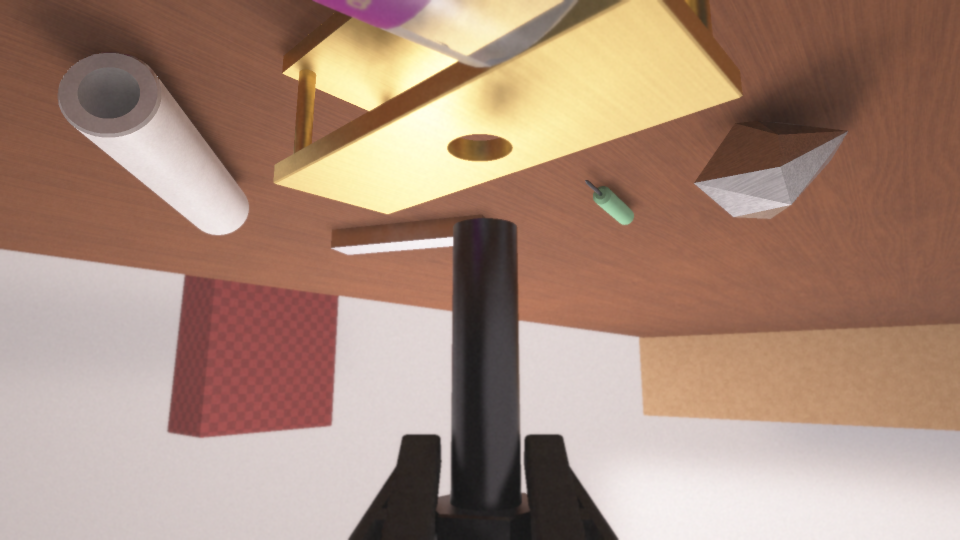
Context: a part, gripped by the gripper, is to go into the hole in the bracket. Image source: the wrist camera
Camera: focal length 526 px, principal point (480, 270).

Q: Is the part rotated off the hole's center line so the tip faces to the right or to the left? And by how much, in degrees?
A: 0°

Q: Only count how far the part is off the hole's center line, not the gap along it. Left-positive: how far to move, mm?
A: 1.2 mm

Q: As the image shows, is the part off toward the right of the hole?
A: Yes
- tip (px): (485, 227)
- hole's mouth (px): (479, 148)
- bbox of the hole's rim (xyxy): [447, 133, 512, 161]
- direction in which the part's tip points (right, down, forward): [0.00, -0.98, 0.21]
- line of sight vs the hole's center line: 66°
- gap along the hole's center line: 20.1 mm
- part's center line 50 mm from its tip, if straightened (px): (485, 444)
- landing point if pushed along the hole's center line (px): (484, 149)
